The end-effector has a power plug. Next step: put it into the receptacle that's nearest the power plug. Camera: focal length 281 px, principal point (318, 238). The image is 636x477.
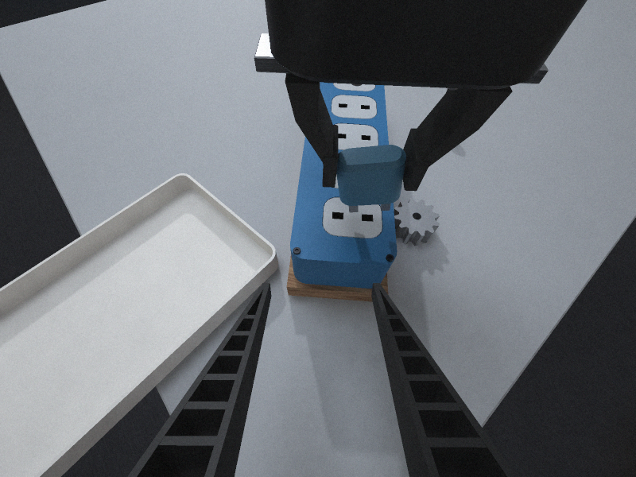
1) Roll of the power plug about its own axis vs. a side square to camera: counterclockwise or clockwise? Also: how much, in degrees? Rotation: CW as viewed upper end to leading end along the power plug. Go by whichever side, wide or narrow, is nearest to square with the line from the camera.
3.5° counterclockwise
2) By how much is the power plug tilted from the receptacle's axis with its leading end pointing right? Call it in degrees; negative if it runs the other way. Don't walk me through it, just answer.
9.4
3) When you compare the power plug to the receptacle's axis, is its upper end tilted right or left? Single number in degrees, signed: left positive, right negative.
9.4
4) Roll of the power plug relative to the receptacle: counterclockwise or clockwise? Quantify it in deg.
2.0° counterclockwise
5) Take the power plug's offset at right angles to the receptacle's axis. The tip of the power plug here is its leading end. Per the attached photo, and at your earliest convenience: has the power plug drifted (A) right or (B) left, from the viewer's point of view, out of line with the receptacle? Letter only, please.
A
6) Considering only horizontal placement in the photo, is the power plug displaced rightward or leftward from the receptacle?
It's displaced rightward.
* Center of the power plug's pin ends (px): (369, 209)
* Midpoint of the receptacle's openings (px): (352, 216)
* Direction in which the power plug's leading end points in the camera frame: [0.15, 0.50, 0.85]
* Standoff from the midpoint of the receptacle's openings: 11 mm
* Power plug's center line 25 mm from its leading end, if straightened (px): (376, 186)
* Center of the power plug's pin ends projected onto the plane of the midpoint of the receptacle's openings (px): (366, 218)
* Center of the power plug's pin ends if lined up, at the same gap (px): (354, 208)
